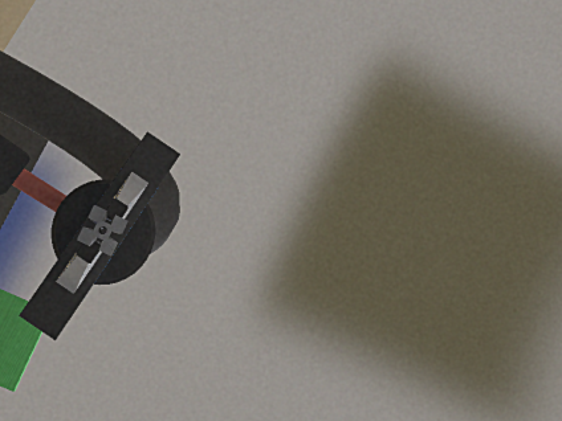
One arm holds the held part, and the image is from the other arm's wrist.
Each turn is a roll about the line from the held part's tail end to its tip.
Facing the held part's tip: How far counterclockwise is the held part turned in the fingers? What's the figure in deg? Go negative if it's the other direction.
9
